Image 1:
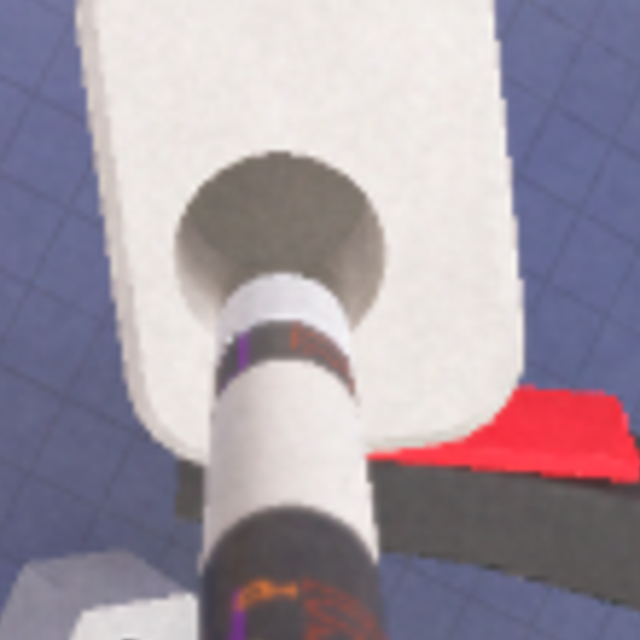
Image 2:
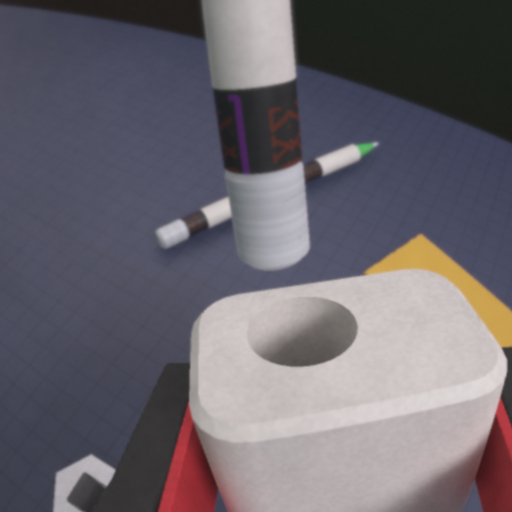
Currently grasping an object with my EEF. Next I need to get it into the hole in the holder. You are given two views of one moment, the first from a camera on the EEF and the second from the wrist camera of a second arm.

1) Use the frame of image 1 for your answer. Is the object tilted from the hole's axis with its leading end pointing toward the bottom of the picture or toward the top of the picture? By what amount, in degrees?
0°

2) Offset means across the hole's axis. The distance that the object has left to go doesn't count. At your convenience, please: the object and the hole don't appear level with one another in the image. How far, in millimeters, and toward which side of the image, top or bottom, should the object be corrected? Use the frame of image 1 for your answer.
Toward the top, 2.5 mm

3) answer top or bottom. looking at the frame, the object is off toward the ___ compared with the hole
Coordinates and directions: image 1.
bottom
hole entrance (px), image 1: (279, 256)
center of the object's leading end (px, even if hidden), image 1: (281, 334)
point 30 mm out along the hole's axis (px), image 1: (285, 373)
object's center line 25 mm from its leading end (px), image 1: (285, 451)
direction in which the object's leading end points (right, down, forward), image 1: [0.04, -0.32, 0.95]
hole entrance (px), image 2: (302, 328)
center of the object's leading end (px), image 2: (274, 255)
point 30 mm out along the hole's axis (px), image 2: (281, 107)
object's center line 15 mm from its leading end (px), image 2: (260, 137)
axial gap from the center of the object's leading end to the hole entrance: 11.8 mm
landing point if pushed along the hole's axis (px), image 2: (283, 330)
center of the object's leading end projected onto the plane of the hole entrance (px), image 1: (279, 291)
